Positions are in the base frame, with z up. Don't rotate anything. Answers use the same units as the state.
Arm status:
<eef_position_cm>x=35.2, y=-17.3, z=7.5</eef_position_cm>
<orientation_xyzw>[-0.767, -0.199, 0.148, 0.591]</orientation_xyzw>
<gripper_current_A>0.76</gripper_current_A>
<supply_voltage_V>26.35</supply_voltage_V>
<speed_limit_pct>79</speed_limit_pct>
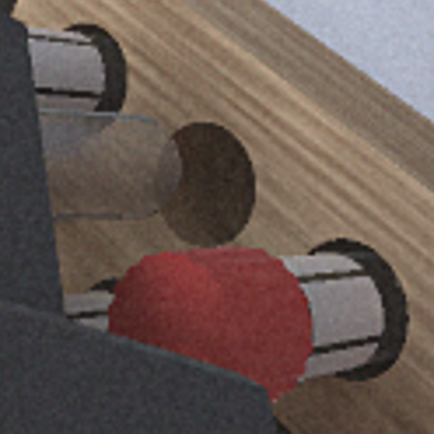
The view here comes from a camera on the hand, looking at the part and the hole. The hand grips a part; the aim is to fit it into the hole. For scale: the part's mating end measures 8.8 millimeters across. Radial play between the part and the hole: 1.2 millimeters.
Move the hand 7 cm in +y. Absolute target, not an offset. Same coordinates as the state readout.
x=35.2, y=-10.3, z=7.5

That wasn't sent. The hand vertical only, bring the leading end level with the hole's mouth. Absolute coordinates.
x=35.2, y=-17.3, z=6.6
